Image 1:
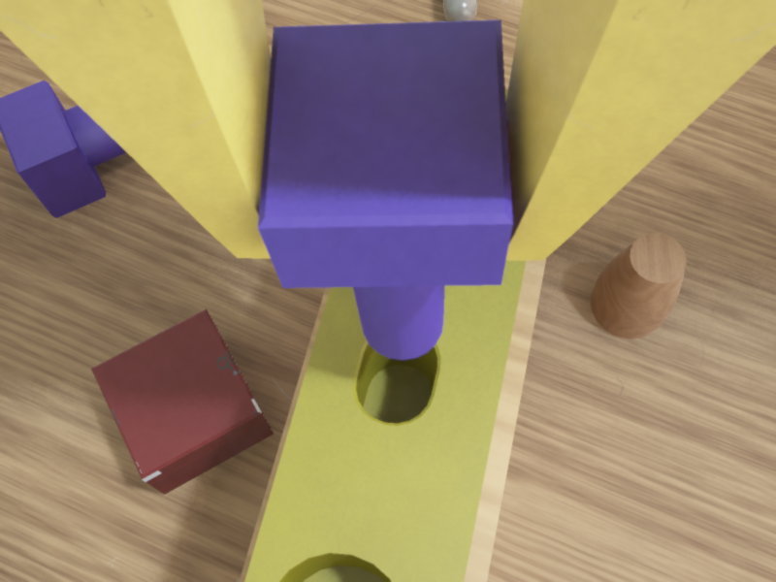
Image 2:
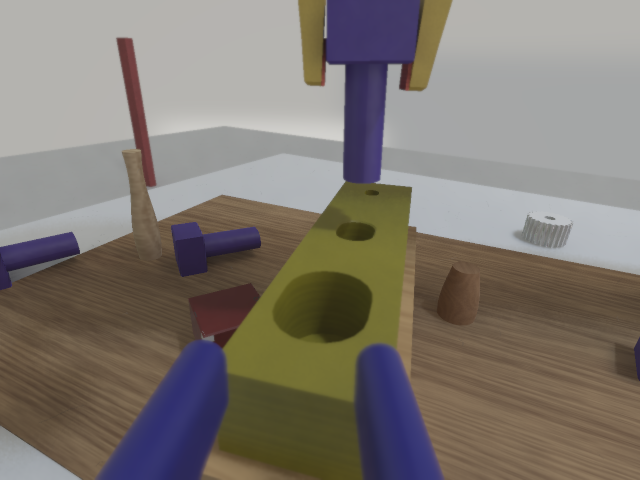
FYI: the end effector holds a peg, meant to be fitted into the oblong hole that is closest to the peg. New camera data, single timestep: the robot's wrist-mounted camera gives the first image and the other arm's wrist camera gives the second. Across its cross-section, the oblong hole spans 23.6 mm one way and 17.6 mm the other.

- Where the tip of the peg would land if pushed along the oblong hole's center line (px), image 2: (357, 224)
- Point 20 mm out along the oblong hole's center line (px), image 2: (359, 189)
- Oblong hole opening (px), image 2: (355, 230)

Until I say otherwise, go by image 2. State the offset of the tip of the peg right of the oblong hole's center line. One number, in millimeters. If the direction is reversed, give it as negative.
1
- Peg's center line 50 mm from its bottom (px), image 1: (391, 183)
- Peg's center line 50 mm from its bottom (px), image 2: (366, 55)
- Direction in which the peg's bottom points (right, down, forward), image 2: [0.01, 0.90, 0.43]

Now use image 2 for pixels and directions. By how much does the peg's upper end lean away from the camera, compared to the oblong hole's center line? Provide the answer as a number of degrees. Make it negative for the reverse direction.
-1

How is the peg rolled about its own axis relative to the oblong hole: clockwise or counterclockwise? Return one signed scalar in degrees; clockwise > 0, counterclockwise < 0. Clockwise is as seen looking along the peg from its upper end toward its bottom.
-13

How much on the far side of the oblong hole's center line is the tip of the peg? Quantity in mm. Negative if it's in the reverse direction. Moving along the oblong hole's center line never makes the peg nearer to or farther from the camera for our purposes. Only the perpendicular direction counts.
7

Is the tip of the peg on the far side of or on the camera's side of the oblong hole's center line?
Far side

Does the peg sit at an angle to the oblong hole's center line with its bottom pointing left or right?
Right

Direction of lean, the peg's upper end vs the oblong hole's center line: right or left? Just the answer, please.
Left
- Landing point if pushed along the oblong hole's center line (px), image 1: (402, 346)
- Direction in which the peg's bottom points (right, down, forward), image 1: [0.06, 0.39, 0.92]
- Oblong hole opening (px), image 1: (397, 373)
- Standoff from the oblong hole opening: 24 mm
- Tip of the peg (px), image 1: (402, 307)
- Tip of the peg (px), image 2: (361, 176)
